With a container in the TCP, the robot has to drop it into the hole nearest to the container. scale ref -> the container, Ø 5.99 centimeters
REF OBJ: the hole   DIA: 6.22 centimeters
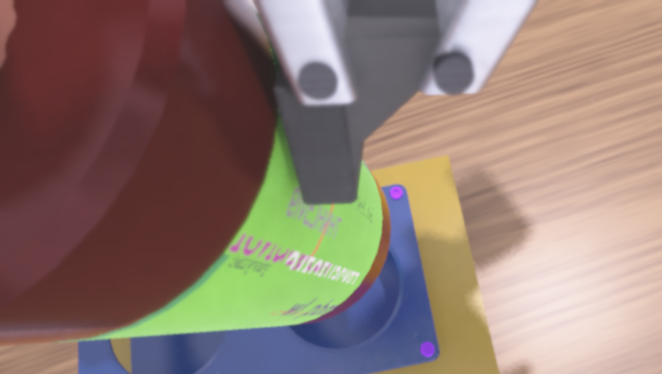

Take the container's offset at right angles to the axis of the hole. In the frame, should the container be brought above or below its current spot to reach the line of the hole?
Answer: Below
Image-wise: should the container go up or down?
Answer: Down
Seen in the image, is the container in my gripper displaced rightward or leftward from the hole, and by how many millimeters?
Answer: Rightward, 6.1 mm
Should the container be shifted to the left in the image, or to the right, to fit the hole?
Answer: It should be shifted to the left.
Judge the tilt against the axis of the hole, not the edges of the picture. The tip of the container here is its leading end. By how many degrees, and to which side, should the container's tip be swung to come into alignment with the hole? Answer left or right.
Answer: 3 degrees, left
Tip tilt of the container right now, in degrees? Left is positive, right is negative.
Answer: -3°
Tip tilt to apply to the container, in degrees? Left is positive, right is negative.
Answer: +3°
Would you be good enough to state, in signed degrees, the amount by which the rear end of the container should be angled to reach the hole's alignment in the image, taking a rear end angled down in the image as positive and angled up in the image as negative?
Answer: -6°
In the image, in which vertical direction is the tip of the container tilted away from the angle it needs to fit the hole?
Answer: Up
